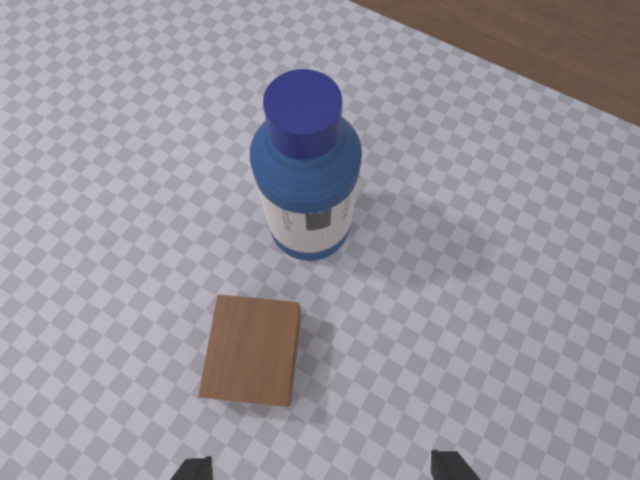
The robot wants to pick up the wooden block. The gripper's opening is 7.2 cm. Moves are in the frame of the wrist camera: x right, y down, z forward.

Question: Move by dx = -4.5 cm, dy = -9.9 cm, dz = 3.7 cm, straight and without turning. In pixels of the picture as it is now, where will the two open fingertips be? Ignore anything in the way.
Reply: [129, 182] and [301, 178]

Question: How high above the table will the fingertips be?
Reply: 7.4 cm

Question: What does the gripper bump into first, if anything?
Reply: The bottle
